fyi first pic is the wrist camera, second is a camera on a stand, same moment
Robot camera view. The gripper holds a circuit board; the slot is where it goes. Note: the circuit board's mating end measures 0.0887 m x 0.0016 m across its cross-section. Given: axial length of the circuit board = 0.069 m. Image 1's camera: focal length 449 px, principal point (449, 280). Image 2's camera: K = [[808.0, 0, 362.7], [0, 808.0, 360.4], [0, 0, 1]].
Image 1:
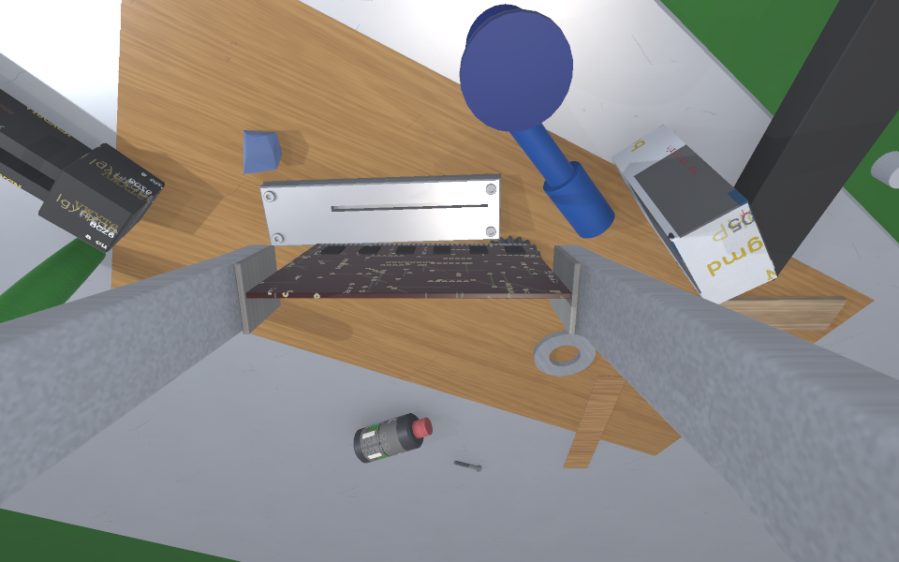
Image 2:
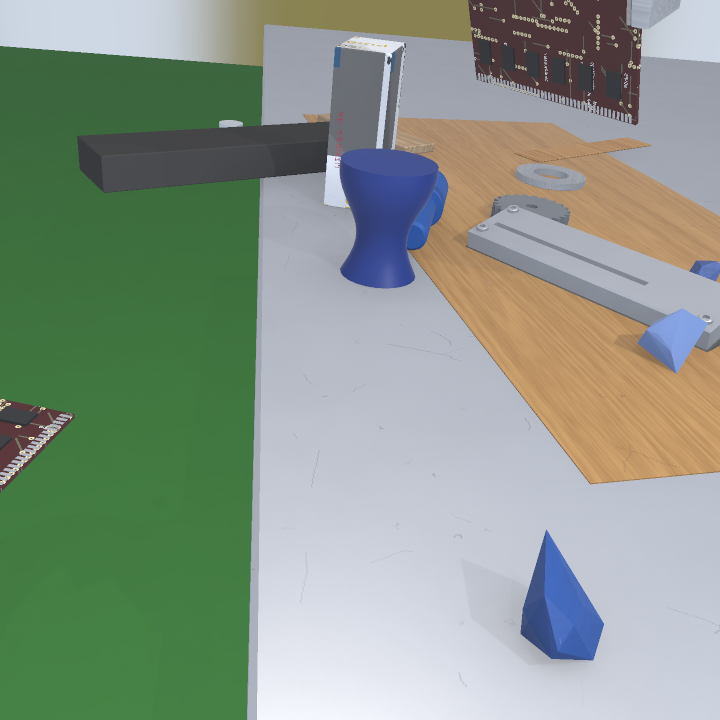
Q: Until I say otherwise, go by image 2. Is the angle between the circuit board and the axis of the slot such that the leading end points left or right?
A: right
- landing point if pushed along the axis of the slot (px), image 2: (543, 246)
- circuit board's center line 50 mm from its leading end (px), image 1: (413, 277)
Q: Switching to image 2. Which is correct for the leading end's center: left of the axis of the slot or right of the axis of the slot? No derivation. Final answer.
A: left
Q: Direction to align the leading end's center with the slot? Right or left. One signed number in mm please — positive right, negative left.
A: +11.2
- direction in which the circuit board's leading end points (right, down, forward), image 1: [0.00, -0.28, 0.96]
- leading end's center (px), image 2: (551, 100)
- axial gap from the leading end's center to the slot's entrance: 75.0 mm
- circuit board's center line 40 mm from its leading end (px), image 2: (547, 10)
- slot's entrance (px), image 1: (409, 206)
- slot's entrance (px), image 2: (565, 251)
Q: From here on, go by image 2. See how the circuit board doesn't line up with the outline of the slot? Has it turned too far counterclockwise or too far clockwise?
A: clockwise
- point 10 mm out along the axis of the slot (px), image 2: (567, 234)
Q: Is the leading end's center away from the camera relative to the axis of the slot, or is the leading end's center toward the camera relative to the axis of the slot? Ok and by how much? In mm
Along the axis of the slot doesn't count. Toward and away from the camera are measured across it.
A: away, 4.7 mm
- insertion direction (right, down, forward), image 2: [0.09, 0.78, 0.62]
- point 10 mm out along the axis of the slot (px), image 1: (408, 211)
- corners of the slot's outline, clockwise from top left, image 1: (331, 206), (487, 201), (487, 206), (332, 211)
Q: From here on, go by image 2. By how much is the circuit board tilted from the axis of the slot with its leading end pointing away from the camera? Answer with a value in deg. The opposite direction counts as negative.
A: +6
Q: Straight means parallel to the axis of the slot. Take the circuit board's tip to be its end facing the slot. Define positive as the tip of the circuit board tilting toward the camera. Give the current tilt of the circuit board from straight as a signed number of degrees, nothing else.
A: -6
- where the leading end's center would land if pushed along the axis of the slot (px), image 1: (429, 201)
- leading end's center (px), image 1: (422, 245)
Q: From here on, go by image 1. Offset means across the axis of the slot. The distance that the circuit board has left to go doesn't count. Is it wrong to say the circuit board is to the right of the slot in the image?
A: No
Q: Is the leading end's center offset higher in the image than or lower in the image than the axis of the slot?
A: higher
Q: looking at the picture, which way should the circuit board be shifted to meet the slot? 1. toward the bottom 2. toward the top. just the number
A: 1
